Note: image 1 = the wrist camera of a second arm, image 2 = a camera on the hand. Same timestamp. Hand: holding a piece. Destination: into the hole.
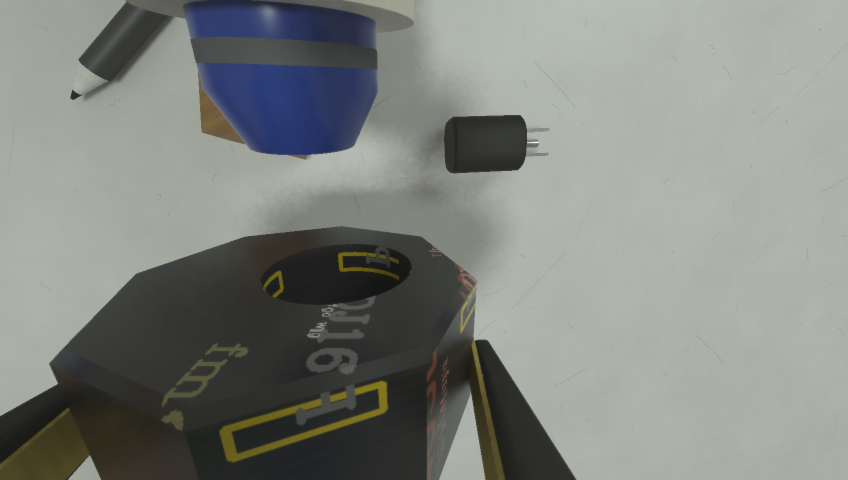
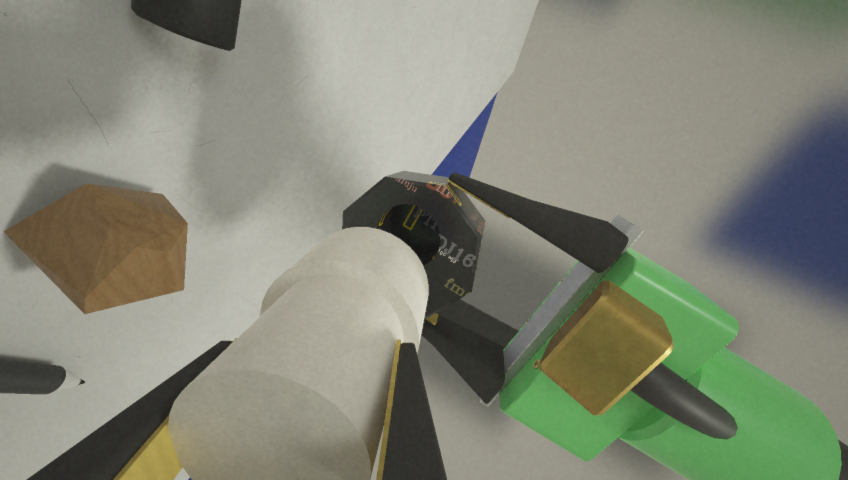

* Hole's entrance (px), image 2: [407, 237]

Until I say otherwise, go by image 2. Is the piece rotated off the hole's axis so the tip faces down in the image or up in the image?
Up

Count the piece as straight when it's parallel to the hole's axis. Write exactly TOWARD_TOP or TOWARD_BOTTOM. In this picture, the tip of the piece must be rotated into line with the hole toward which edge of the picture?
TOWARD_BOTTOM
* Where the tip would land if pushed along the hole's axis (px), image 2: [399, 244]
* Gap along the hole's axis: 26.4 mm
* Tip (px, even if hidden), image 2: [380, 263]
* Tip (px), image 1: [304, 144]

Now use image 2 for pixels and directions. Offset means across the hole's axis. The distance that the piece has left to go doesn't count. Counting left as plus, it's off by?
4.4 mm

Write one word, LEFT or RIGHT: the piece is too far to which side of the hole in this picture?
LEFT
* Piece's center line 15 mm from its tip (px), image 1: [293, 60]

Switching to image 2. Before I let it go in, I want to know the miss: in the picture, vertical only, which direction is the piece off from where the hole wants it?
Down

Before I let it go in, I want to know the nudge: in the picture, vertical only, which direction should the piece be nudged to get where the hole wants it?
Up
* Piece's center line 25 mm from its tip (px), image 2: [363, 291]
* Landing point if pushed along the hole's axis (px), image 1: [317, 264]
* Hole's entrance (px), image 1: [339, 268]

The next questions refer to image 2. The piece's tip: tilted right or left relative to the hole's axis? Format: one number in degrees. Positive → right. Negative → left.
-7
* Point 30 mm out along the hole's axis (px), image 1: [327, 125]
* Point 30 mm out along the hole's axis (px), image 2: [386, 257]

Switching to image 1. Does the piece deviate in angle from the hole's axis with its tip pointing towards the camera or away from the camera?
Away

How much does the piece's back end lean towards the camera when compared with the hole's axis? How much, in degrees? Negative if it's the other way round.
8
